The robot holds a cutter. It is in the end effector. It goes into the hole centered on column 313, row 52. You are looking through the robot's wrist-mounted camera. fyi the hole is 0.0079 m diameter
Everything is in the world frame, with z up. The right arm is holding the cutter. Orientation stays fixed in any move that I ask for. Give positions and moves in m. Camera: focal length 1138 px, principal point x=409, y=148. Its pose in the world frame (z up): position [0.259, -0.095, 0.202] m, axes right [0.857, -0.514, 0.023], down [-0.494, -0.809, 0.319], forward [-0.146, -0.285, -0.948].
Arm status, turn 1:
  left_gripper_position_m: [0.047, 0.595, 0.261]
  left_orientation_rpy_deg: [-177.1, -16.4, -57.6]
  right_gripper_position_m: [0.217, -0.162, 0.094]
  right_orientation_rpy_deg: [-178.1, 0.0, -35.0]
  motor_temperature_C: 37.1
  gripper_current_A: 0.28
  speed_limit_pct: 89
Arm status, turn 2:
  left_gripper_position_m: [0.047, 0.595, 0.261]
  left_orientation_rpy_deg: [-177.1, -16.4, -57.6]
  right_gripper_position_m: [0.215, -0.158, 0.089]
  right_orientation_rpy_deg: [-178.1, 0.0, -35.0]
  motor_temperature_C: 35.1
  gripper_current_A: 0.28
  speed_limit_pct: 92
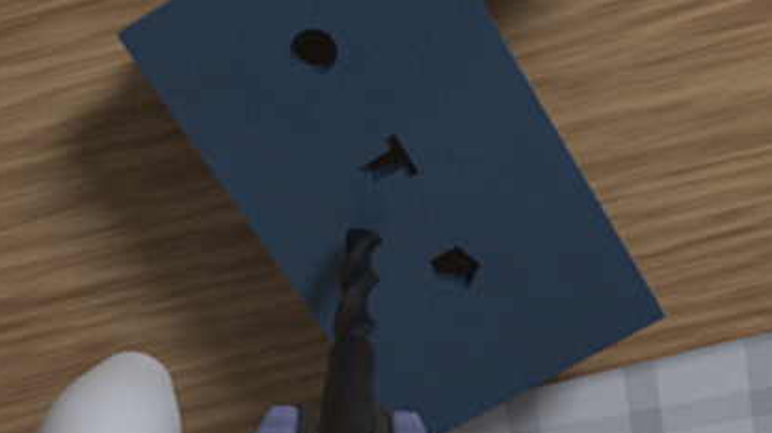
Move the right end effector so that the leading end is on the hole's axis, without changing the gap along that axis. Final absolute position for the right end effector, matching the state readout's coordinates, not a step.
[0.224, -0.127, 0.089]
